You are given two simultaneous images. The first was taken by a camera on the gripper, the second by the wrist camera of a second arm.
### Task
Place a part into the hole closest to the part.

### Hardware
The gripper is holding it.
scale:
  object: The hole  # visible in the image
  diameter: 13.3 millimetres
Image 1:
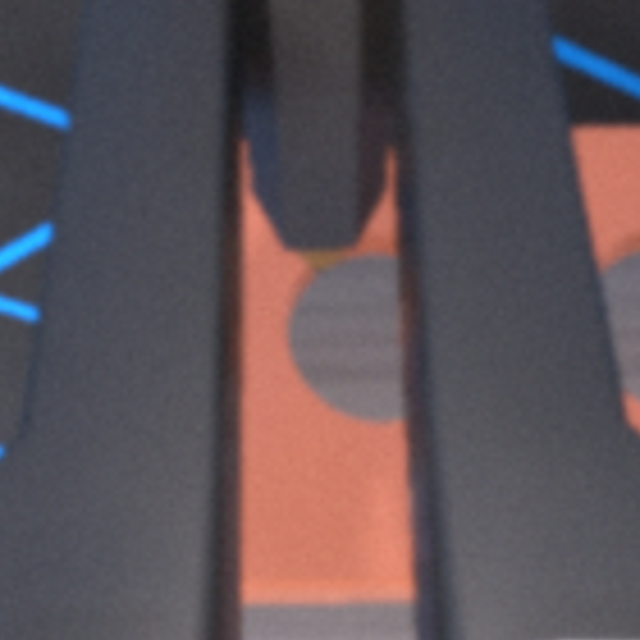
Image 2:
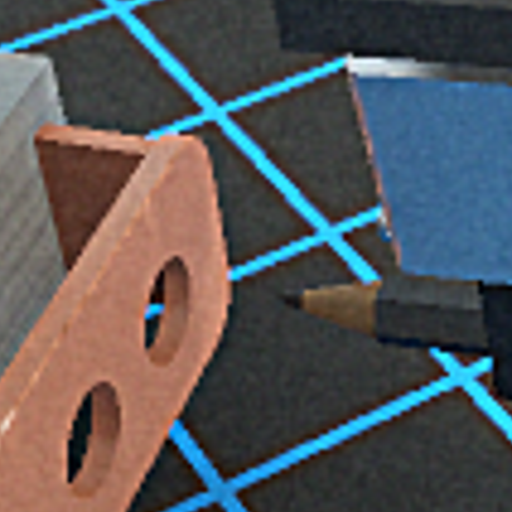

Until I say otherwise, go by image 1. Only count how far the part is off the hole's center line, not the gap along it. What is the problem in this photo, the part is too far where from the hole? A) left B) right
A
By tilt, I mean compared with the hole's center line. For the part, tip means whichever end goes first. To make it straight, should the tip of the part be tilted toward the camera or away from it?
The tip should be tilted 3° toward the camera.
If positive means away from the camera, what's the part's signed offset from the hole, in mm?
-1.4 mm
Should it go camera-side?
No.
